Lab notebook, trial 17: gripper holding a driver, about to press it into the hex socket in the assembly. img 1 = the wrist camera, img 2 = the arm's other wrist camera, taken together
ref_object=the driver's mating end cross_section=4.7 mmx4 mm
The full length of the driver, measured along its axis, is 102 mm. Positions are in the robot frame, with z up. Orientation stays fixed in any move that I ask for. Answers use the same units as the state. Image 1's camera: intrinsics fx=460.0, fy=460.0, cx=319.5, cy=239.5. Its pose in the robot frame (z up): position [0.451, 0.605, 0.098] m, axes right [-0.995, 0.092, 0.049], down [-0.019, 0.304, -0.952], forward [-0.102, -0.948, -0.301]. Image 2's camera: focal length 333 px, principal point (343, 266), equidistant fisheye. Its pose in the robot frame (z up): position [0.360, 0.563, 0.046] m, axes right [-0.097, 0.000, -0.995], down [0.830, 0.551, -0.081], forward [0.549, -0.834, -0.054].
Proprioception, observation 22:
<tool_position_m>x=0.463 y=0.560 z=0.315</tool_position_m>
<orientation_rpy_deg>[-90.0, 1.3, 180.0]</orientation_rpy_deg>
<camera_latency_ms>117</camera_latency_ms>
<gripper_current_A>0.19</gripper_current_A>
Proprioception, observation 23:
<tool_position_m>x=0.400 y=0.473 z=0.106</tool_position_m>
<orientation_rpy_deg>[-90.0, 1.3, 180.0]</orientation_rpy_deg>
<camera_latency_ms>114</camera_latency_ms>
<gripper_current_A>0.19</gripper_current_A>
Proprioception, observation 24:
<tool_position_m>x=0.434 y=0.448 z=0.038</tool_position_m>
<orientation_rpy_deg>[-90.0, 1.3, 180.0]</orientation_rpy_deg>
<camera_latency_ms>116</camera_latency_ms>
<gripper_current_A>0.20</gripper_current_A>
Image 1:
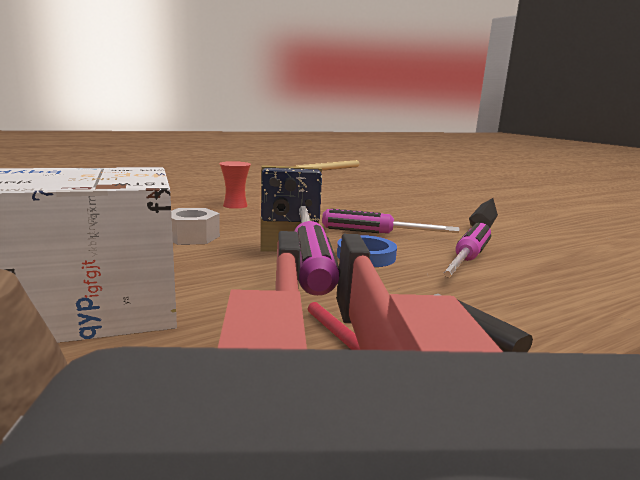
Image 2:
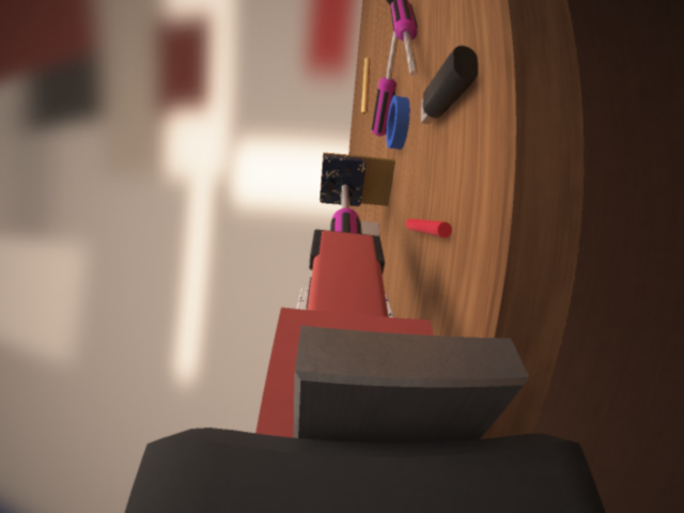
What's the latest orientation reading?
[-90.0, 1.3, 180.0]
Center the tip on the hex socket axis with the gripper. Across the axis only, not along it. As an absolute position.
x=0.446 y=0.448 z=0.034
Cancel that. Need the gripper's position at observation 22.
x=0.463 y=0.560 z=0.315
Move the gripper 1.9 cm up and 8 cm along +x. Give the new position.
x=0.514 y=0.448 z=0.057
